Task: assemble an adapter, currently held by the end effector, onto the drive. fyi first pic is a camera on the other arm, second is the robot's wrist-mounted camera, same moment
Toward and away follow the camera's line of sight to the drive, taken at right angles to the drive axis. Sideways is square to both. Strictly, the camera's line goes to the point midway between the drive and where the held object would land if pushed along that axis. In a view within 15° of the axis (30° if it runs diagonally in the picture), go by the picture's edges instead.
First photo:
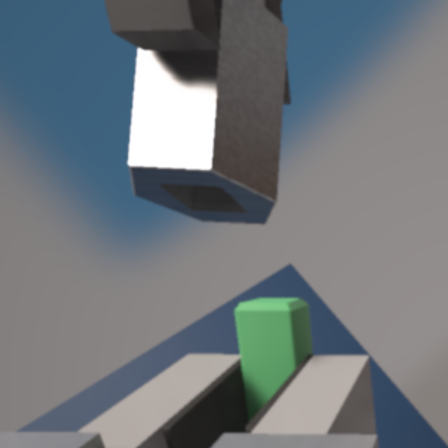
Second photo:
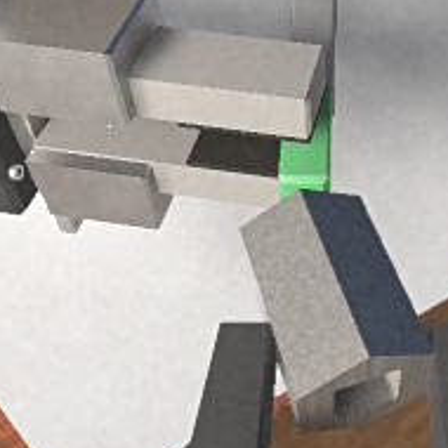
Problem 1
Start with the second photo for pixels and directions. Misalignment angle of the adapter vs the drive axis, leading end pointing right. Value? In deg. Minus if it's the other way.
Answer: -20
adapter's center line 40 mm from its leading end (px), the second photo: [366, 392]
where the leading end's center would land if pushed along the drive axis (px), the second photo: [306, 162]
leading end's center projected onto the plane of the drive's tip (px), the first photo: [219, 299]
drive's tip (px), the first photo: [272, 300]
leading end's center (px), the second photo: [302, 232]
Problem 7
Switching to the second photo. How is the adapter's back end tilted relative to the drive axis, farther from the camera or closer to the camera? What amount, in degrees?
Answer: 0 degrees
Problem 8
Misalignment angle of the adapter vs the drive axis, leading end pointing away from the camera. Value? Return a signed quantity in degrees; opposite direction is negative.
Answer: 0
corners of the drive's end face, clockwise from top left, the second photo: [282, 183], [324, 183], [326, 210], [285, 210]
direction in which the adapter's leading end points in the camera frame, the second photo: [-0.34, -0.74, 0.58]
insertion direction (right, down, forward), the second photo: [0.00, -0.77, 0.64]
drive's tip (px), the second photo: [304, 197]
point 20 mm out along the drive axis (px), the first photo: [262, 208]
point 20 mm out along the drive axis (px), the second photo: [301, 260]
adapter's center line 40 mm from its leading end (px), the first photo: [218, 25]
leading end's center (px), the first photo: [205, 199]
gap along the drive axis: 21.8 mm
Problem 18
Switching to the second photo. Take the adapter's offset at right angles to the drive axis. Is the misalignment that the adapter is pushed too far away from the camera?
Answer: No
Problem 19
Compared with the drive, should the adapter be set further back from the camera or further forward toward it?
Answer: Further back
